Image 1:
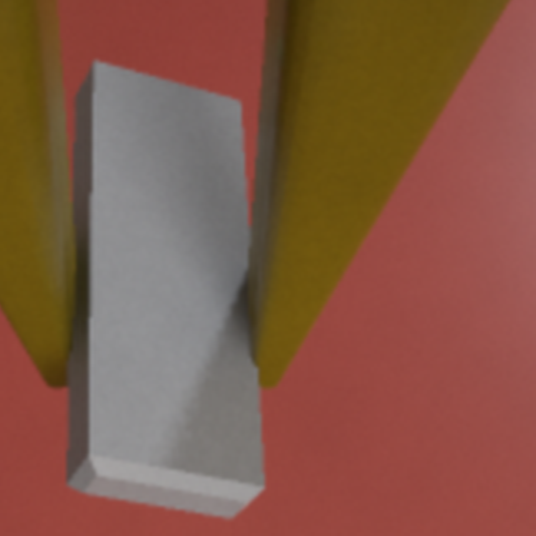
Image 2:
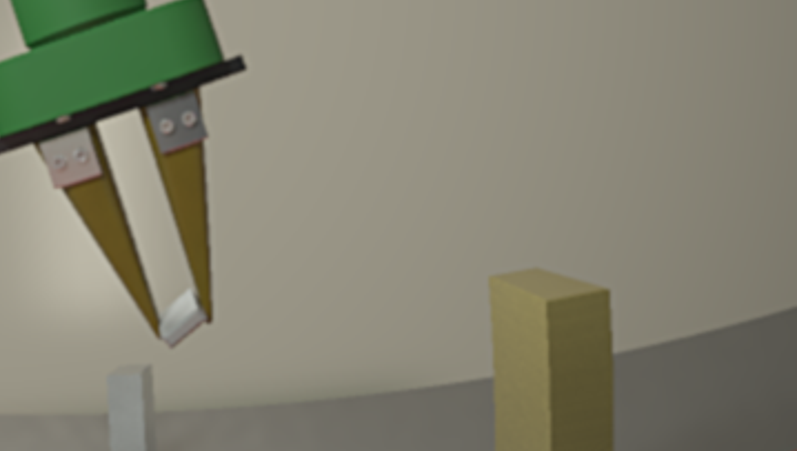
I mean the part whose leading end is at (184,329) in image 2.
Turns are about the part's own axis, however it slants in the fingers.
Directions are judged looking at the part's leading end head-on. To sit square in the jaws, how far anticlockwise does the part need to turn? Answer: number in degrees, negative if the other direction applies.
-23
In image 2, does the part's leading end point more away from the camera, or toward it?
Toward
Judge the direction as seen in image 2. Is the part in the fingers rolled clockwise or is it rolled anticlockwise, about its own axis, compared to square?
Anticlockwise
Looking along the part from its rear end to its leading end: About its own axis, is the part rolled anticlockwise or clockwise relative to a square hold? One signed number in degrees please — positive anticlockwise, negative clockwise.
-23
